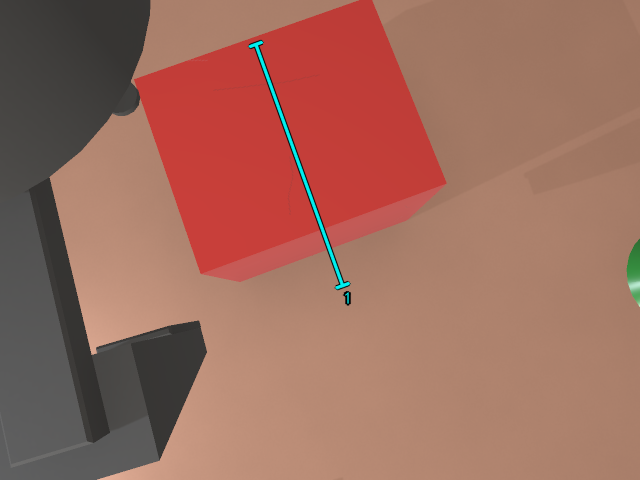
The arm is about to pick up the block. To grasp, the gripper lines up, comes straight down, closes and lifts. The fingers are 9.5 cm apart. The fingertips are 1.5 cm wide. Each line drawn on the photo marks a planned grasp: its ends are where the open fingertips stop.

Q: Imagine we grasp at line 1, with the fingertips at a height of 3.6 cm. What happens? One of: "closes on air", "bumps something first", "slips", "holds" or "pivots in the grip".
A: holds
